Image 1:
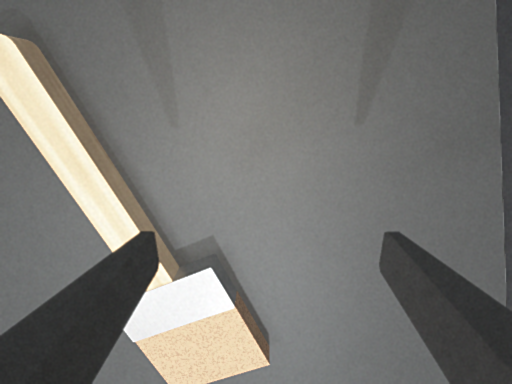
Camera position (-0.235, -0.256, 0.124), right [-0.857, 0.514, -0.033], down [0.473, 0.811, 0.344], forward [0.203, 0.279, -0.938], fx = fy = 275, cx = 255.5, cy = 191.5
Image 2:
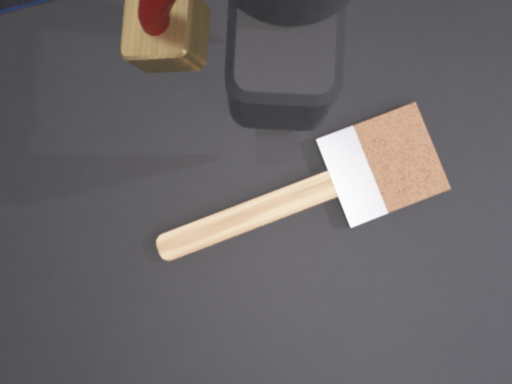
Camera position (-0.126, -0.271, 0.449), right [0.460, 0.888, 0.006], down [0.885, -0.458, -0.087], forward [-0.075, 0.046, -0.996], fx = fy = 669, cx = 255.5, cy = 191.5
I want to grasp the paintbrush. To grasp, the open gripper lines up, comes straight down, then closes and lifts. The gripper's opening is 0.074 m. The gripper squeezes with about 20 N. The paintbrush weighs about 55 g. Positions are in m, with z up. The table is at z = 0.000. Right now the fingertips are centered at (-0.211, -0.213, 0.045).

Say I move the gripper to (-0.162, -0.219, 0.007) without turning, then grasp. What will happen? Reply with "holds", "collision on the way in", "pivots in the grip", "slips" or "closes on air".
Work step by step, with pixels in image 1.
Open fingertips: (100, 239) and (249, 240)
Their height above the table: 0.007 m
Way in: clear.
The fingers overlap it by 0.005 m from their tips.
Width at the pads: 0.020 m
Once gripped, the pads press on it head-on.
Weight: about 55 g
Center of mass: (161, 280), 0.027 m horizontally from the middle of where it's gripped
The pads can hold that.
Answer: holds

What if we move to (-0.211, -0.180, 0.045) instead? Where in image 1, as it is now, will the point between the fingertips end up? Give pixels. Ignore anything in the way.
(312, 316)
